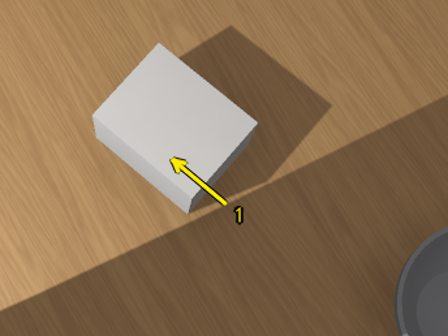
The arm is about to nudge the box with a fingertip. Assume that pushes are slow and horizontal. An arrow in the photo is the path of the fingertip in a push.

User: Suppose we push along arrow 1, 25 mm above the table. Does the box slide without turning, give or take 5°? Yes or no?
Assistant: No

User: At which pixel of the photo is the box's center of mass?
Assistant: (173, 130)

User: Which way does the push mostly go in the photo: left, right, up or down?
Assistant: left
